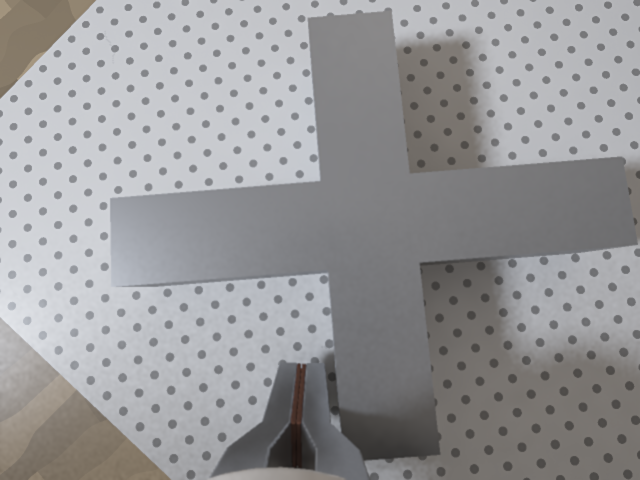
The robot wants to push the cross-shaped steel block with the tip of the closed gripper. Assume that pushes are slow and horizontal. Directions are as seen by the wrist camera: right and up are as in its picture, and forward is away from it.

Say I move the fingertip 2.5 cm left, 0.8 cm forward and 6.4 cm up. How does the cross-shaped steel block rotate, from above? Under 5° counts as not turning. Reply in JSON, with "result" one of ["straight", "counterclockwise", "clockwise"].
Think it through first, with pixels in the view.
The push goes from [302, 385] to [232, 198].
In the view, it goes mostly up.
The center of mass is at [364, 228].
The push's line passes left of the center of mass.
Pushing up, left of the center of mass, turns it clockwise.
Answer: {"result": "clockwise"}

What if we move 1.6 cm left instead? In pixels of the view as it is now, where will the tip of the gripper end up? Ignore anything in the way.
[255, 384]
